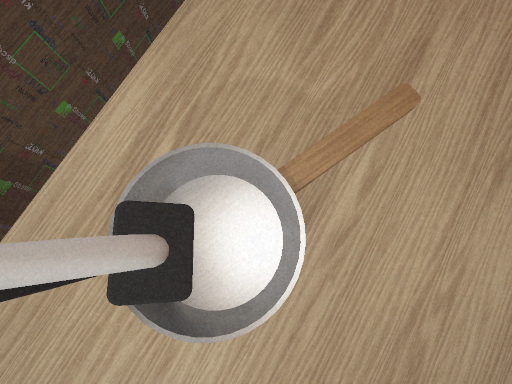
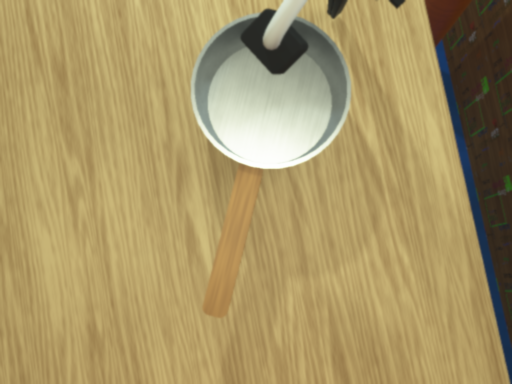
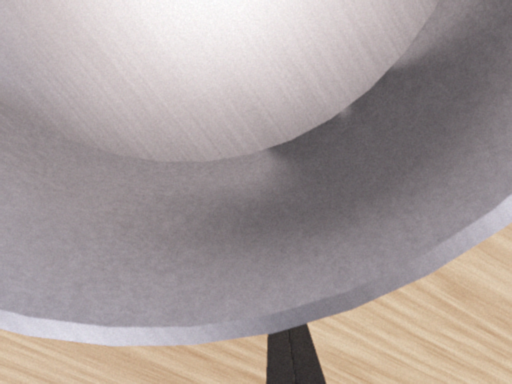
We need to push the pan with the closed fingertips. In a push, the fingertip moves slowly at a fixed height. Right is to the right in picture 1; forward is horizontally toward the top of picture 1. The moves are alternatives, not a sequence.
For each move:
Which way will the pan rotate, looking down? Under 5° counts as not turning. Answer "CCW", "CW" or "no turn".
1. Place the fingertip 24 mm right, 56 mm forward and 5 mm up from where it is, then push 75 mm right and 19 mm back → no turn
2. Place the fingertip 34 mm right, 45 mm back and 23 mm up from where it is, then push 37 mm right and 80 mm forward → CW
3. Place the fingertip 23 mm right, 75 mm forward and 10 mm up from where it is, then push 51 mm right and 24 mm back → no turn
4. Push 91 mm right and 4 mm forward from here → CCW
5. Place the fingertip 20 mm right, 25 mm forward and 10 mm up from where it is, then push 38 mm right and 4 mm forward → no turn
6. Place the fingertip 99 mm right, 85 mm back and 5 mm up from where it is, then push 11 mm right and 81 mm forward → no turn
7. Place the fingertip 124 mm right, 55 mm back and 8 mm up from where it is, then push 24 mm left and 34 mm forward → CW
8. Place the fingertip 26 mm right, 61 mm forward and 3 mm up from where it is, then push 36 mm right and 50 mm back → CCW
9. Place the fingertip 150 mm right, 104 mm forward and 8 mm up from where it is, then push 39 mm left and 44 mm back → CCW
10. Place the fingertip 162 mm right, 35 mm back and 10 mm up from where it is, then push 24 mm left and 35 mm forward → no turn
